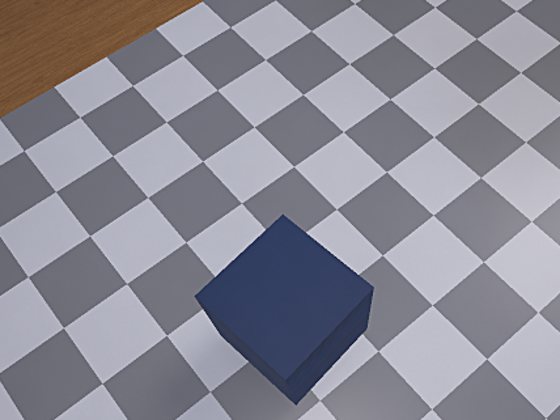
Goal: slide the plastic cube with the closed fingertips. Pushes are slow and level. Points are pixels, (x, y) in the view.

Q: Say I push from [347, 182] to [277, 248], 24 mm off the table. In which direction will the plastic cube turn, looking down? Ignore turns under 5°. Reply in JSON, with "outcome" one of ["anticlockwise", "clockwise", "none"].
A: {"outcome": "anticlockwise"}
